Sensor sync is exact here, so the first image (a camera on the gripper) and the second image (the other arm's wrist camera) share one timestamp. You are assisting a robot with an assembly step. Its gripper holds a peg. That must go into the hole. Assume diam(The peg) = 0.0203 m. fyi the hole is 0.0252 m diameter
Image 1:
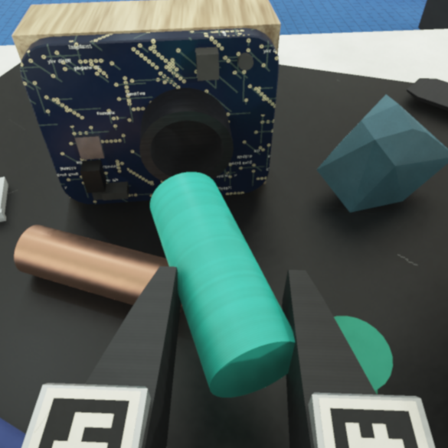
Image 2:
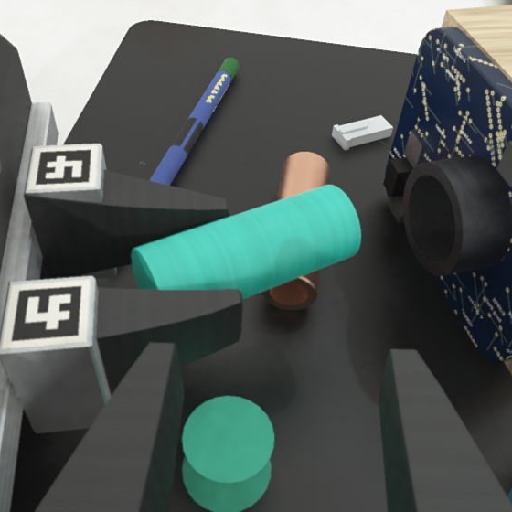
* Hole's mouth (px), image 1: (187, 151)
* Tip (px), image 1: (184, 200)
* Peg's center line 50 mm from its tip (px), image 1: (250, 353)
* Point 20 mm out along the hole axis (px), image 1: (189, 190)
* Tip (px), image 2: (337, 221)
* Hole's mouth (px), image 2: (430, 219)
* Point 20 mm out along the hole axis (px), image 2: (364, 230)
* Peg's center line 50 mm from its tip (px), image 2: (163, 284)
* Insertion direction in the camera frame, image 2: [0.96, -0.16, 0.24]
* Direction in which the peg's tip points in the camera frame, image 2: [0.86, -0.31, 0.40]
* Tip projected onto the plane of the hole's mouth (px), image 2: (431, 206)
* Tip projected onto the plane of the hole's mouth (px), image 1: (181, 143)

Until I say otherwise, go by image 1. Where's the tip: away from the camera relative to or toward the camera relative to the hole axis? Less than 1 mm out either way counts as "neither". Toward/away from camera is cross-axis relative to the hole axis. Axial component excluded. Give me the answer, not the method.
Toward

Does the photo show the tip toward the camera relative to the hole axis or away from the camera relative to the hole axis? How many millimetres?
Toward, 3.6 mm

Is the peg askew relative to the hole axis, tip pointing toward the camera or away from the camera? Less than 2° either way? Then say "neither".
neither

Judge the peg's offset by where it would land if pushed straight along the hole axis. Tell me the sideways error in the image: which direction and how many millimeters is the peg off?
Left, 1.7 mm

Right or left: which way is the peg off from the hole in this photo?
It's off to the left.

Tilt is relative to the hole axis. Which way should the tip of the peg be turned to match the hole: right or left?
Right
